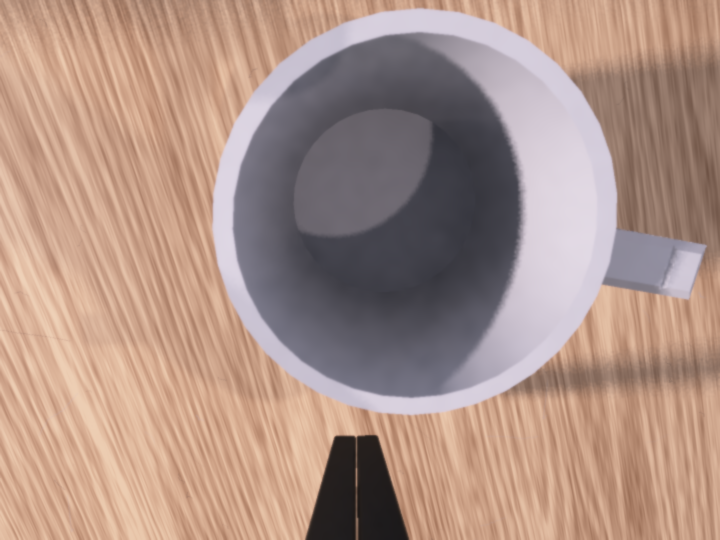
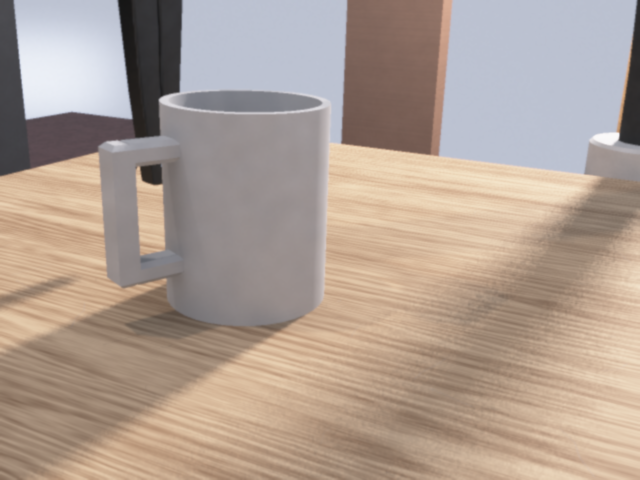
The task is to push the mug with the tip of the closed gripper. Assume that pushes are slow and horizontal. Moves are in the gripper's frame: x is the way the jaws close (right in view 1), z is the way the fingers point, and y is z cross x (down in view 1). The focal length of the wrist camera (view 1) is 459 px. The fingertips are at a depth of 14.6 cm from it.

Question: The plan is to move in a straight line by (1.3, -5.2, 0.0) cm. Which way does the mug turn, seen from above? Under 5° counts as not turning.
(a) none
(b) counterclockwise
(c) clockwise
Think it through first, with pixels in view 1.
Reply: The push goes from (356, 447) to (398, 286).
In view 1, it goes mostly up.
The center of mass is at (414, 214).
The push's line passes through the center of mass.
Pushing up, through the center of mass, slides it with almost no turn.
Answer: a

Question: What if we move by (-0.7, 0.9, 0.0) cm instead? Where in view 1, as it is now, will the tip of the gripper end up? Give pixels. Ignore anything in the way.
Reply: (333, 474)

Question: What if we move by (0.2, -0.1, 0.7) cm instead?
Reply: (361, 433)

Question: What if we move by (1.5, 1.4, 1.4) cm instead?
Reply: (397, 460)
